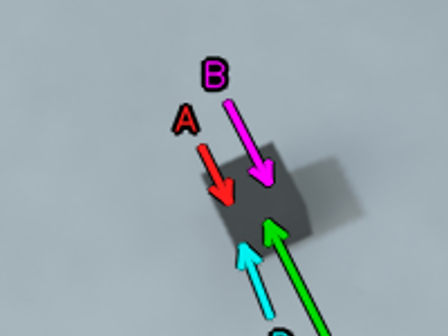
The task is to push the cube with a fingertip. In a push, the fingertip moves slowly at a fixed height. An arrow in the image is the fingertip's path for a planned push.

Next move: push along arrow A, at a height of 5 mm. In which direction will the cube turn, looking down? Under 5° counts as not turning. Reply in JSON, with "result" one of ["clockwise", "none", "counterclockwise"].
{"result": "counterclockwise"}
